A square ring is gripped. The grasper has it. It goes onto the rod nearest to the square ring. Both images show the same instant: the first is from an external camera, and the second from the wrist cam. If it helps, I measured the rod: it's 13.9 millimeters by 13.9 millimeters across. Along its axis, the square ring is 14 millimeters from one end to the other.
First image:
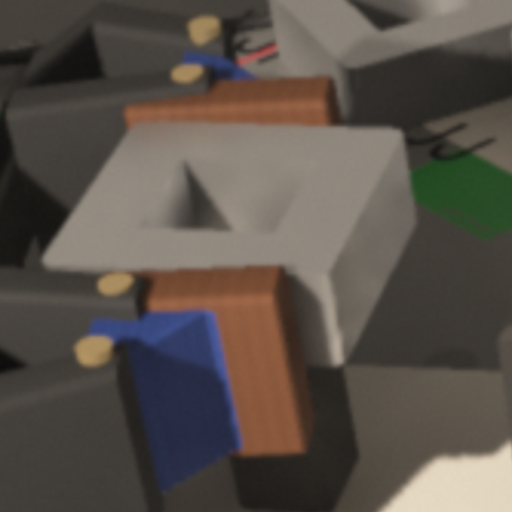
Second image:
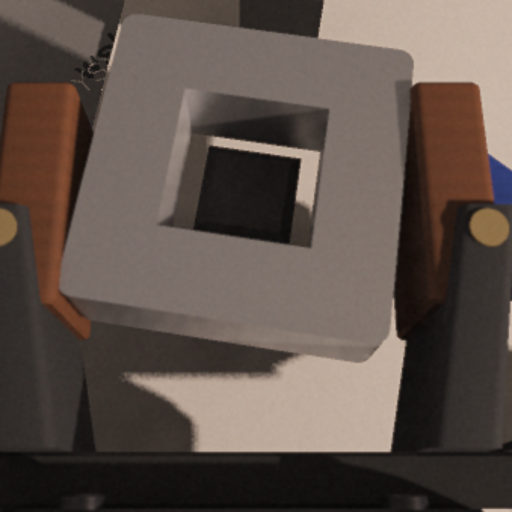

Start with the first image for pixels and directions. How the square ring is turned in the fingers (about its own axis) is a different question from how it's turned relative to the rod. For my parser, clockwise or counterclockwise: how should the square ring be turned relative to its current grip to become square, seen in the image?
counterclockwise
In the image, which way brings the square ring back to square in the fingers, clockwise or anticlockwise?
anticlockwise
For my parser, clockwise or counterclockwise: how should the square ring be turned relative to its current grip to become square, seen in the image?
counterclockwise
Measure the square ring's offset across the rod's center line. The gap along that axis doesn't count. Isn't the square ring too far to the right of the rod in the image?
No
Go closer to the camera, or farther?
Closer.
